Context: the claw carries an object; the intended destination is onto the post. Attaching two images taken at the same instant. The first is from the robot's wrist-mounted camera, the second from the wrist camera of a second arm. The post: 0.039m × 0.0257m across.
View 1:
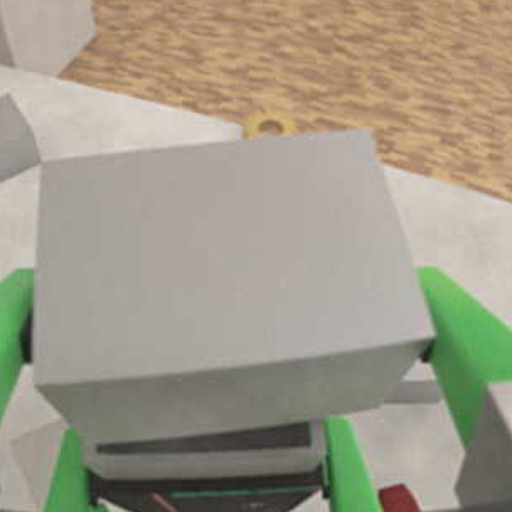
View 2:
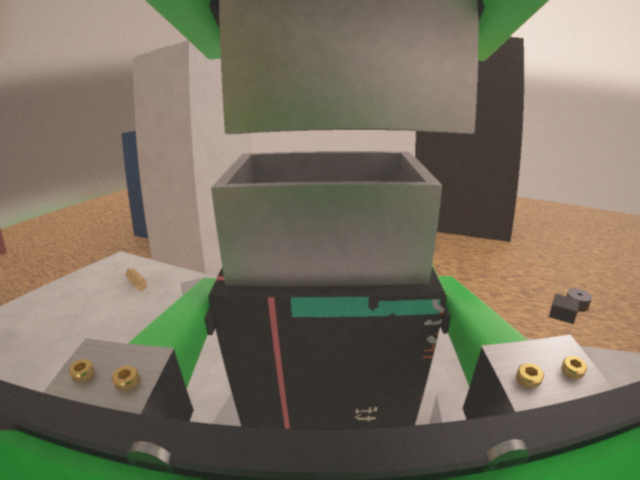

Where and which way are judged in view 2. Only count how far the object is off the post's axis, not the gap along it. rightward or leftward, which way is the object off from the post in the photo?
rightward

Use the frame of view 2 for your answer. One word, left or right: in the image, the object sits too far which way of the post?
right

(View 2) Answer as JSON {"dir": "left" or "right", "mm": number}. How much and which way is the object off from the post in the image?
{"dir": "right", "mm": 3.6}

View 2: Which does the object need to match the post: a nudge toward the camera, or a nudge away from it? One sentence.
It needs a nudge toward the camera.

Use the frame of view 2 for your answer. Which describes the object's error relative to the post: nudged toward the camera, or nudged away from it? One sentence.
It's nudged away from the camera.

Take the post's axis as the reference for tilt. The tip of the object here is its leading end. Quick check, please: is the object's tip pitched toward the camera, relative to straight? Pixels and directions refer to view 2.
Yes
